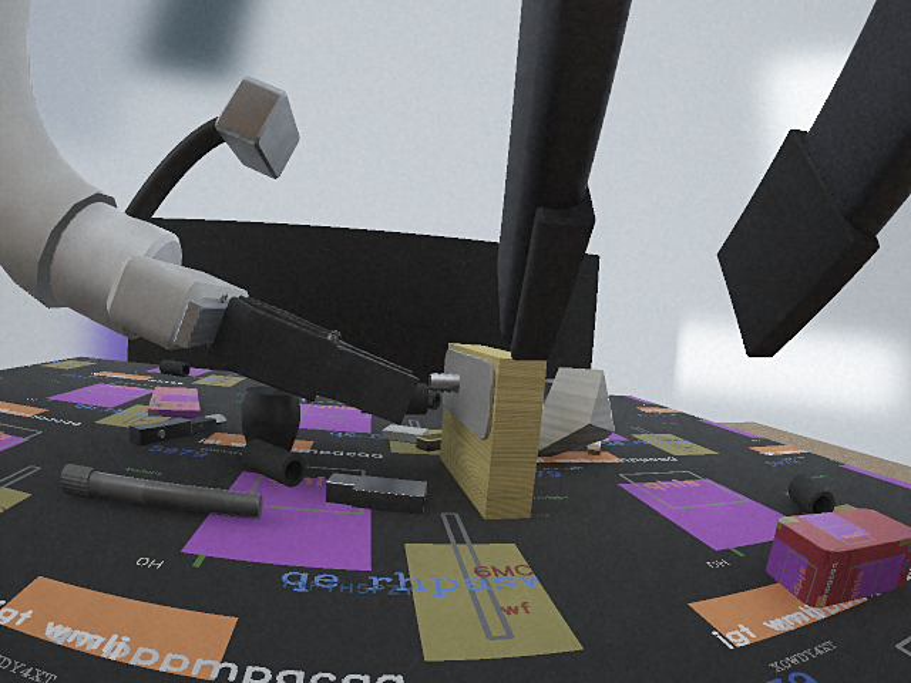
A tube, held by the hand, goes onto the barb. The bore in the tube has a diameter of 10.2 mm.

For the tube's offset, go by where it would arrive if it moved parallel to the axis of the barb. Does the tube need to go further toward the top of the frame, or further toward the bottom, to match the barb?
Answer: Further toward the top
